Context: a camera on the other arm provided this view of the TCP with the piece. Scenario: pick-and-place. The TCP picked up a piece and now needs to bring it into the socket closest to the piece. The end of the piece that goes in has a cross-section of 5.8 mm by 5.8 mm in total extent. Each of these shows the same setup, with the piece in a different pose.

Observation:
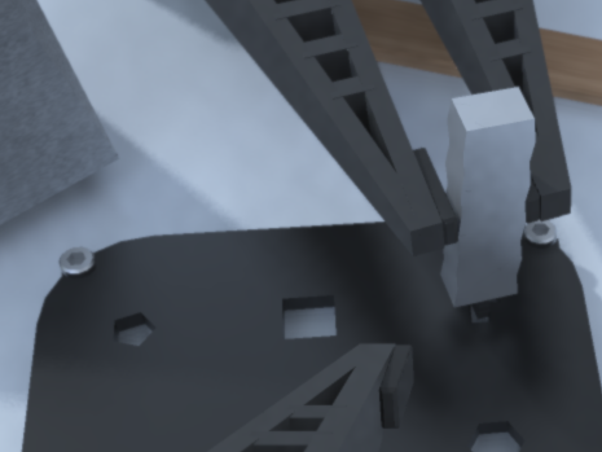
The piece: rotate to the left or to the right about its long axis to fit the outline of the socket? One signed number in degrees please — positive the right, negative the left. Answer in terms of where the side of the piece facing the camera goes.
-13
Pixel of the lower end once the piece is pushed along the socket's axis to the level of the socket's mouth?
[477, 306]
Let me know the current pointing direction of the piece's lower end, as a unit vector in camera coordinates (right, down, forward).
[-0.12, 0.58, 0.81]
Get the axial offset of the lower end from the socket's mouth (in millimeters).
0.3

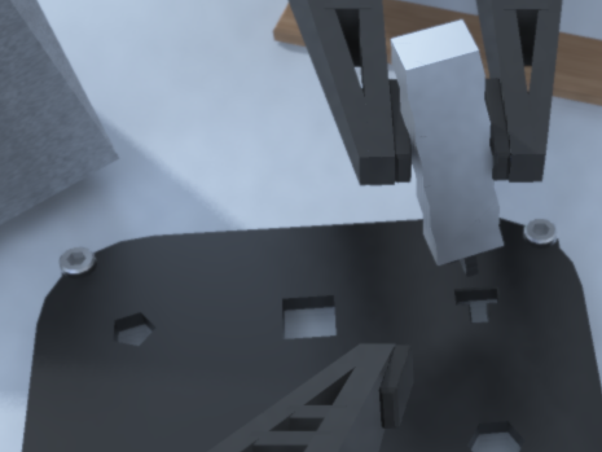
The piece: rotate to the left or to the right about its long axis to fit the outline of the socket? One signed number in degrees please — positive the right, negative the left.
-13
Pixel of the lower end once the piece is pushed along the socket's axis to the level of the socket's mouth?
[467, 311]
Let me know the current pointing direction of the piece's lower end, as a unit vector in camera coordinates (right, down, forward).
[0.02, 0.58, 0.81]
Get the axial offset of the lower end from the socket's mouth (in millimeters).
11.8

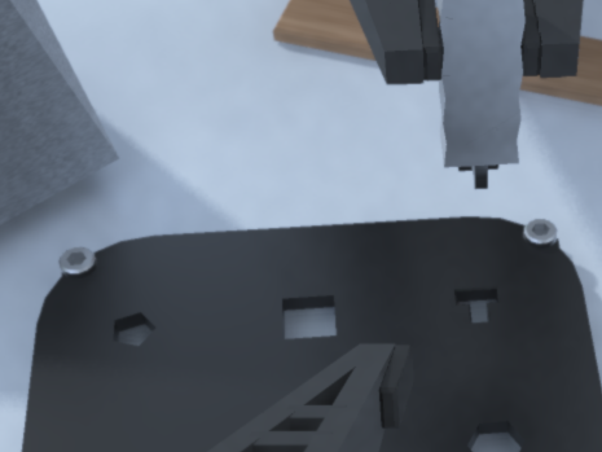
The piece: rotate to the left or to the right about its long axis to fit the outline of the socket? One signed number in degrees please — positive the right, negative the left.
0
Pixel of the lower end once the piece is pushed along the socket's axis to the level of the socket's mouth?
[478, 304]
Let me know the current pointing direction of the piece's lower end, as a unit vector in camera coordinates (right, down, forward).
[-0.07, 0.58, 0.81]
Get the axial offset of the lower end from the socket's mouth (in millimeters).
29.2

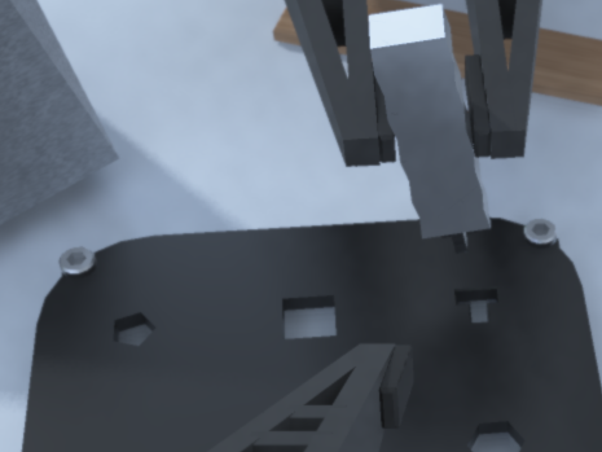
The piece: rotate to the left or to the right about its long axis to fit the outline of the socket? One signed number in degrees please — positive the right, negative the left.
1
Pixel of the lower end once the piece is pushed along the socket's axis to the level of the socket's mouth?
[461, 287]
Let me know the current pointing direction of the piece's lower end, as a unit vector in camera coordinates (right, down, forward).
[0.09, 0.56, 0.82]
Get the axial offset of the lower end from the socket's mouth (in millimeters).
11.6

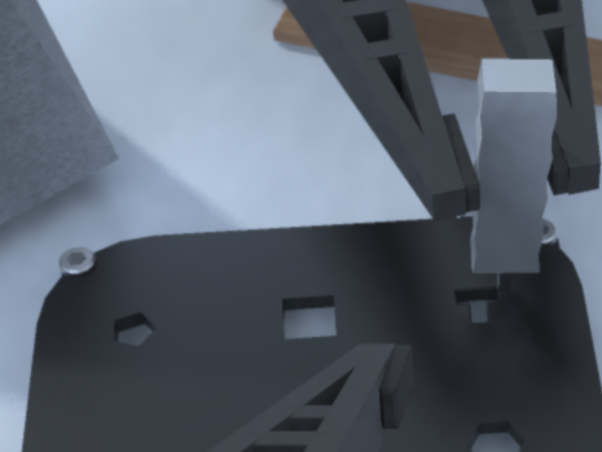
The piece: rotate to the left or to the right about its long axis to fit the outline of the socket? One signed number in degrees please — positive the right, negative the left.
3
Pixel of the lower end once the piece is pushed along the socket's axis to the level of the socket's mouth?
[502, 292]
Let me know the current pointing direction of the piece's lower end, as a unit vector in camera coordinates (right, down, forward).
[-0.10, 0.58, 0.81]
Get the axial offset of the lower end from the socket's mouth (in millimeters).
3.5

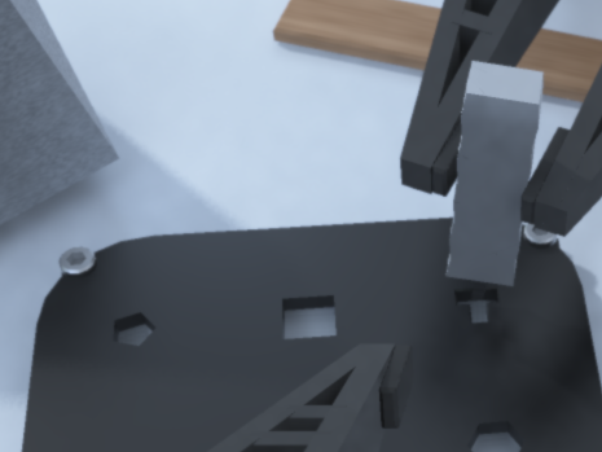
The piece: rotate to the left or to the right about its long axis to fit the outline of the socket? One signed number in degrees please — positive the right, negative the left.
12
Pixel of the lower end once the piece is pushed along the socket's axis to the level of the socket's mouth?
[479, 304]
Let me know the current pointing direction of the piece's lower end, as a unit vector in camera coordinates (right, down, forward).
[-0.15, 0.58, 0.80]
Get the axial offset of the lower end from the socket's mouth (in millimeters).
4.5

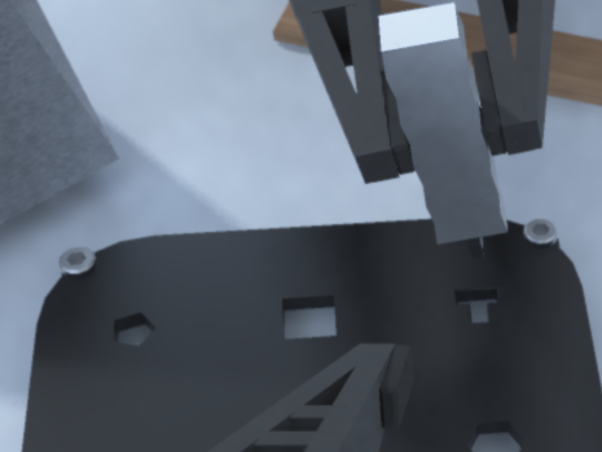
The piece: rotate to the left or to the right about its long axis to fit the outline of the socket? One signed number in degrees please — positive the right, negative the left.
0
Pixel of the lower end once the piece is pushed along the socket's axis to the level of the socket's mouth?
[476, 311]
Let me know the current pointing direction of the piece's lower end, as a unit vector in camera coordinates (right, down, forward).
[0.10, 0.54, 0.83]
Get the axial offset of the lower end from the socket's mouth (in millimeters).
16.3

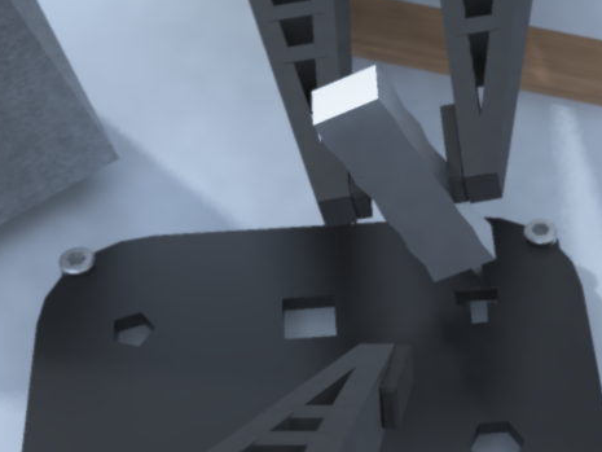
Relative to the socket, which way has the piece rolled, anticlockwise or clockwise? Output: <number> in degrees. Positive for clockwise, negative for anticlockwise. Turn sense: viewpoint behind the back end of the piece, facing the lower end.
0
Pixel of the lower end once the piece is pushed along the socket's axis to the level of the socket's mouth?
[477, 295]
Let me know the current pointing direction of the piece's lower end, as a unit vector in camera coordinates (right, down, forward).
[0.36, 0.49, 0.79]
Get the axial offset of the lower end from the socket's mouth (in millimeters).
5.5
